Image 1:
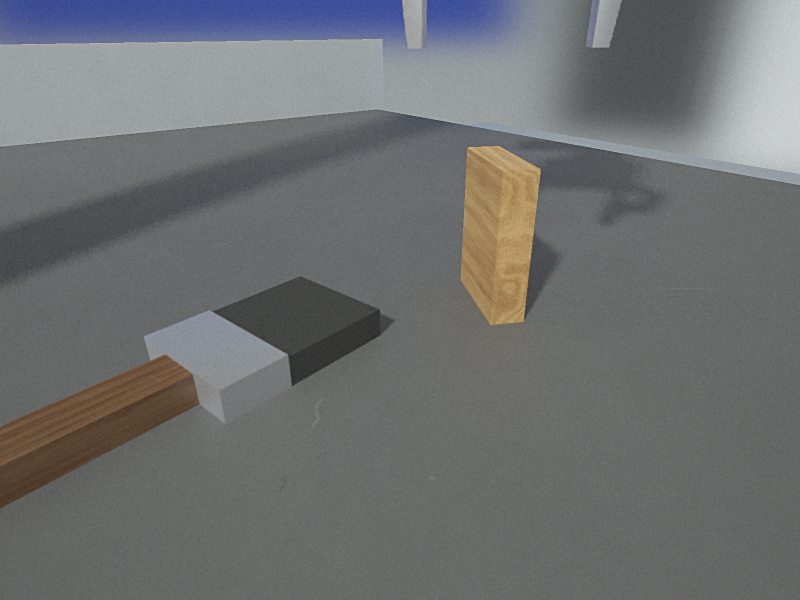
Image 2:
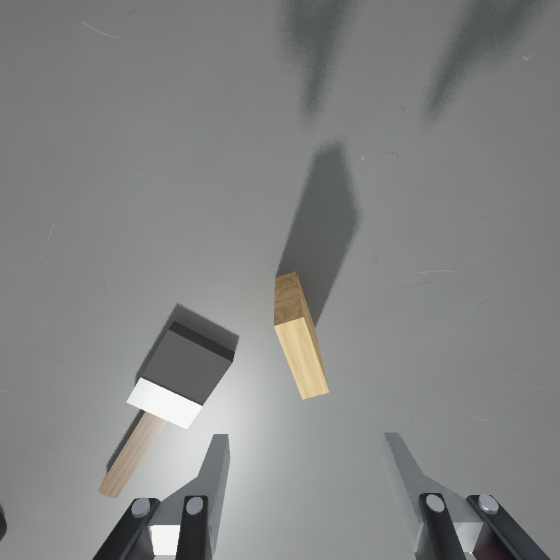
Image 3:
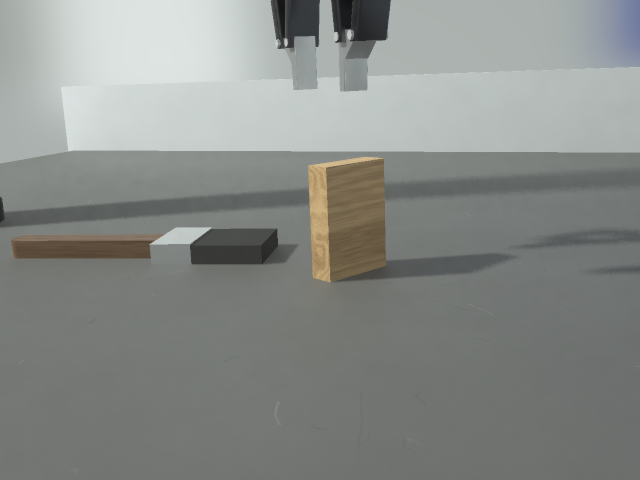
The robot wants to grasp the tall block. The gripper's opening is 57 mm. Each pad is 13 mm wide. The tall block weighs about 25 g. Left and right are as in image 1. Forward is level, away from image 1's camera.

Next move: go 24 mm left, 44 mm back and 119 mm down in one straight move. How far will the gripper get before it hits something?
About 101 mm
